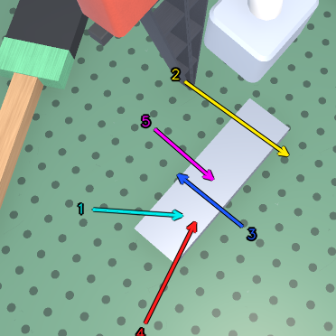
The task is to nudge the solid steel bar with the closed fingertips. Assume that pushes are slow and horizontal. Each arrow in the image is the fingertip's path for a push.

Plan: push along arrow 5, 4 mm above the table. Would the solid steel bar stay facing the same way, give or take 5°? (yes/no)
yes
